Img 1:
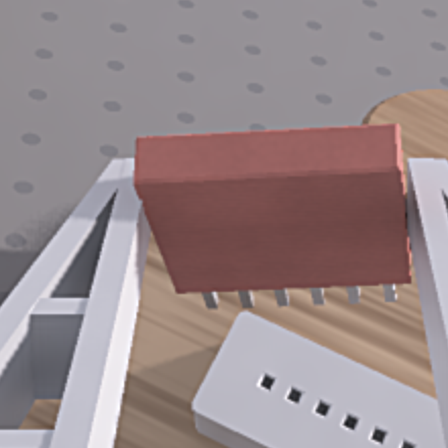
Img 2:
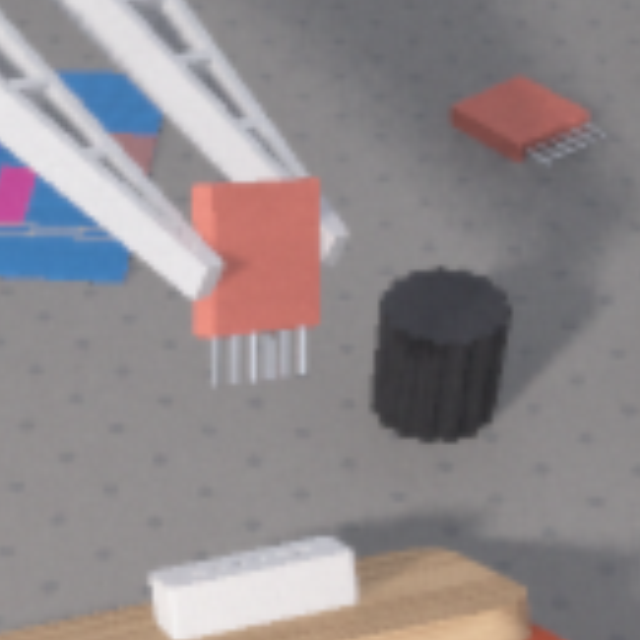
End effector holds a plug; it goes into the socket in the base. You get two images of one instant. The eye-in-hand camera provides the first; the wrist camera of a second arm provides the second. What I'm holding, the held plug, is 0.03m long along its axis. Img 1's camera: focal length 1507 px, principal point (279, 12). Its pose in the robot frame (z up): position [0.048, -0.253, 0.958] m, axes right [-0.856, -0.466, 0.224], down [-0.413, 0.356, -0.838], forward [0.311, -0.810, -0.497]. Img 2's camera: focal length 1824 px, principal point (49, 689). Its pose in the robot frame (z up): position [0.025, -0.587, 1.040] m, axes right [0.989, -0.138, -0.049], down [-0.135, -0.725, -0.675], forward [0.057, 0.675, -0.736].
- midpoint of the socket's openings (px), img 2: (249, 561)
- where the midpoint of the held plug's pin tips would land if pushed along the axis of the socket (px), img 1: (298, 388)
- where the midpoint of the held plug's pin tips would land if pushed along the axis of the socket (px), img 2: (282, 556)
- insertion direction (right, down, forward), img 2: [0.16, 0.94, 0.29]
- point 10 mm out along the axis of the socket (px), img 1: (339, 388)

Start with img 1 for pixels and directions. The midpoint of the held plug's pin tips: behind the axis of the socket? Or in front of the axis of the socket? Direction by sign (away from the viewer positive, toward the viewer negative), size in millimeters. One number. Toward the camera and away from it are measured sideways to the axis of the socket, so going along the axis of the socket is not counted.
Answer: 3

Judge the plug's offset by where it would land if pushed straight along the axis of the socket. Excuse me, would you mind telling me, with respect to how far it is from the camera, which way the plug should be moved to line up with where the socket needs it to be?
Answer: Nearer the camera
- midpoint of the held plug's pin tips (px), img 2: (259, 380)
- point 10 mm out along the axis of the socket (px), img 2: (241, 501)

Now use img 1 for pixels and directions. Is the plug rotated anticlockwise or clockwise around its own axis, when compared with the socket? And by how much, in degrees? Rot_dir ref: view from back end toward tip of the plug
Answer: anticlockwise, 26°

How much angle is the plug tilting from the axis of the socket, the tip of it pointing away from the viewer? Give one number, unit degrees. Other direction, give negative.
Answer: -3
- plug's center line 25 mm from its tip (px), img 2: (257, 215)
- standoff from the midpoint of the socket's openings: 29 mm
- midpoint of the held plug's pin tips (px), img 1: (301, 300)
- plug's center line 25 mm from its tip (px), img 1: (272, 180)
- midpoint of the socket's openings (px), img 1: (336, 415)
